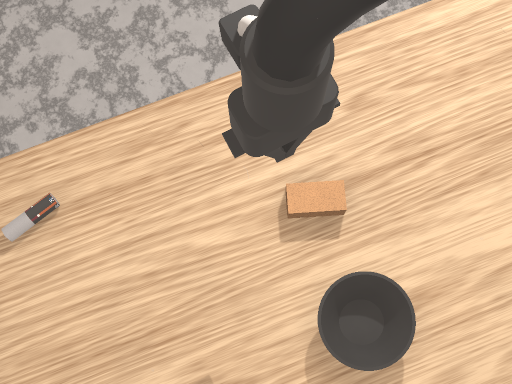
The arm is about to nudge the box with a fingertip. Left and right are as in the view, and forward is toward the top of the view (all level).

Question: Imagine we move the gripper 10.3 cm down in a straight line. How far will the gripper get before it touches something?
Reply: All the way
